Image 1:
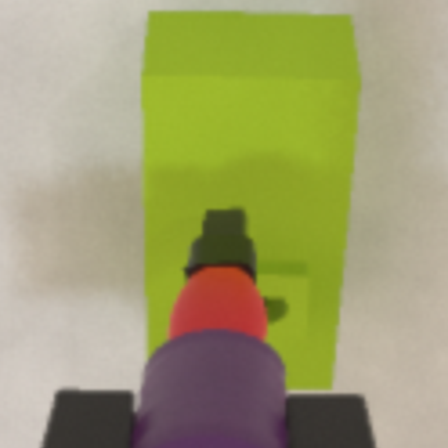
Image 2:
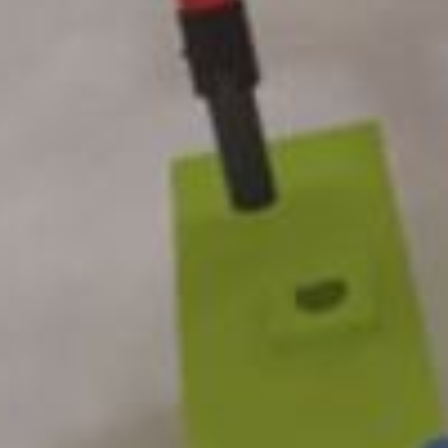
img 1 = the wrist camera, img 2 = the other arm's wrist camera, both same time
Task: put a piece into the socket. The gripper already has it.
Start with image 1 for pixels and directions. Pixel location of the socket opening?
[265, 308]
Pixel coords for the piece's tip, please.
[225, 220]
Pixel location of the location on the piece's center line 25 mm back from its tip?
[221, 274]
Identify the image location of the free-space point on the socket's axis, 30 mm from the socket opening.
[268, 437]
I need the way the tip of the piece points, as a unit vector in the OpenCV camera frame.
[0.03, -0.47, 0.88]
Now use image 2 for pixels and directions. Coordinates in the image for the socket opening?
[319, 292]
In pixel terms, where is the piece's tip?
[255, 204]
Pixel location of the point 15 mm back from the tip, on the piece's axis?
[231, 102]
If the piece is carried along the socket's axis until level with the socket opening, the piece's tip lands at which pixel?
[257, 214]
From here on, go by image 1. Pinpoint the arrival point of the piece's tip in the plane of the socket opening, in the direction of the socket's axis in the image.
[225, 213]
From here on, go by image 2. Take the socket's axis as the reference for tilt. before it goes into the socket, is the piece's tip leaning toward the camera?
yes
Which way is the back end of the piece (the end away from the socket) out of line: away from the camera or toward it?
Away from the camera
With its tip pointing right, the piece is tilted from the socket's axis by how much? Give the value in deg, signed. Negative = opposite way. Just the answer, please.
0
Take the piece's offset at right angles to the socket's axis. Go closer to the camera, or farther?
Closer.
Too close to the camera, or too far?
Too far.
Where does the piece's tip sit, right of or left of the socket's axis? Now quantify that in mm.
6 mm left
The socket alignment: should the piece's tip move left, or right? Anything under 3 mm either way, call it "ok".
Right
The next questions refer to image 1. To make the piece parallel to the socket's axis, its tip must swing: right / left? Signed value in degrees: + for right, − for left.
-1
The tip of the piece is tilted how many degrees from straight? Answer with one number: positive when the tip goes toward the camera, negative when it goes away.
-18°
